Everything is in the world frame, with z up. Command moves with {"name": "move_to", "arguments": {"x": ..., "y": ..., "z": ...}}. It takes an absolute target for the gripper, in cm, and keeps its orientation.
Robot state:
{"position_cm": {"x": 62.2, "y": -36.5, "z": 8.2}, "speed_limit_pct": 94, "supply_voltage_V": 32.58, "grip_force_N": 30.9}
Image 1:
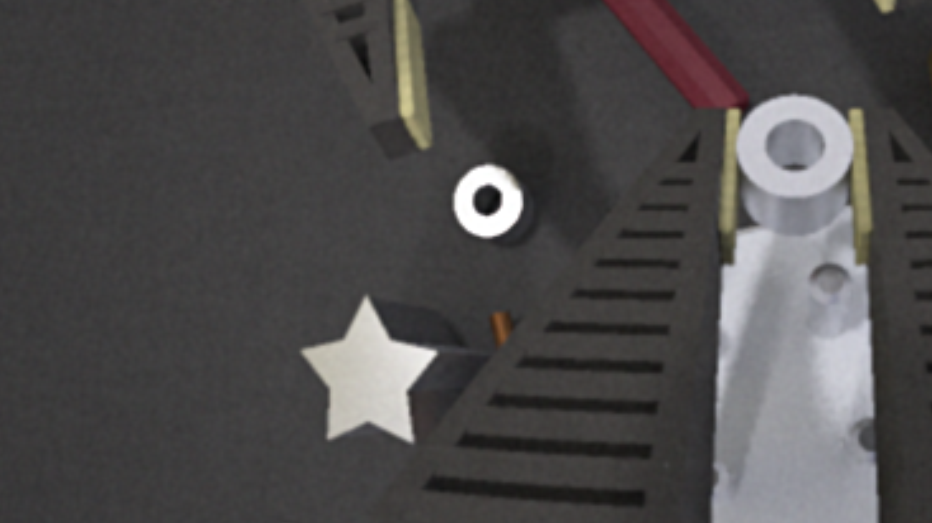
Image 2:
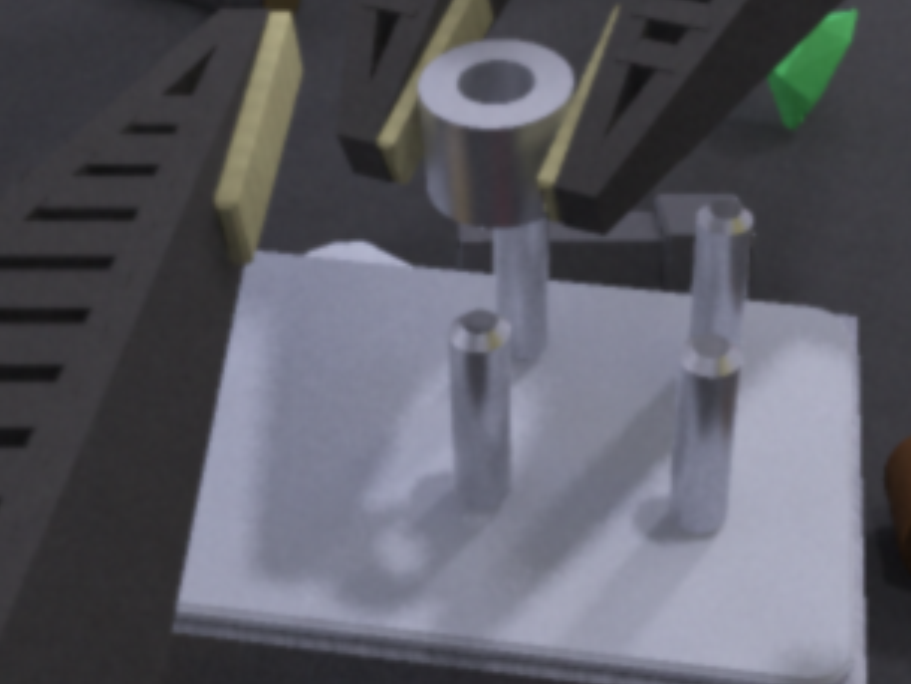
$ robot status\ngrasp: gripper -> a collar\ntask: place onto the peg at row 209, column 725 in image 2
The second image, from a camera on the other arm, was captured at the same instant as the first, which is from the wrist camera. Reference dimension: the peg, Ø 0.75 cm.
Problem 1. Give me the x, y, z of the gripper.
{"x": 62.2, "y": -36.5, "z": 8.2}

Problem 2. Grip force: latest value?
30.9 N

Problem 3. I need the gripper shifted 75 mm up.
{"name": "move_to", "arguments": {"x": 62.2, "y": -36.5, "z": 15.7}}
